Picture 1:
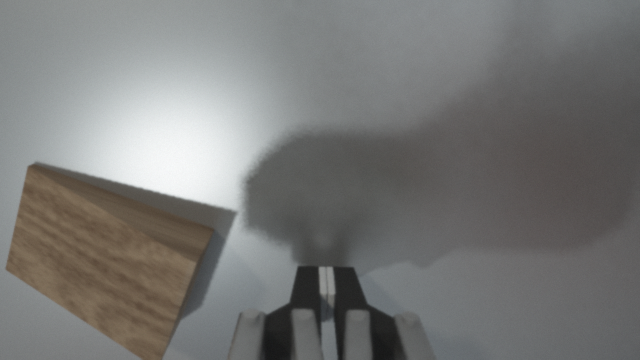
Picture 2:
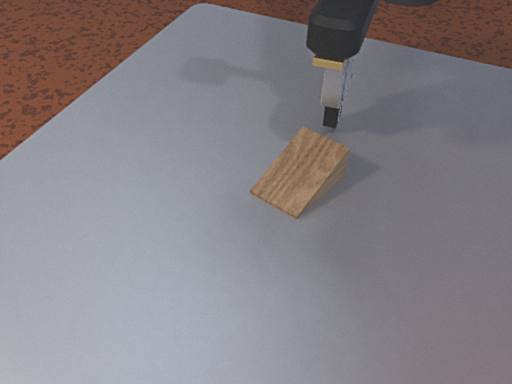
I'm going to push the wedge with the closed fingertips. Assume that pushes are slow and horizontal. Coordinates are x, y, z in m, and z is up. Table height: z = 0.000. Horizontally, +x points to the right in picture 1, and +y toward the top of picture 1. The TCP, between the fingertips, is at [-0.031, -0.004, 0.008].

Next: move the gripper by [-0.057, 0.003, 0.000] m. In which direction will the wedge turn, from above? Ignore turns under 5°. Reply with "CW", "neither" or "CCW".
neither
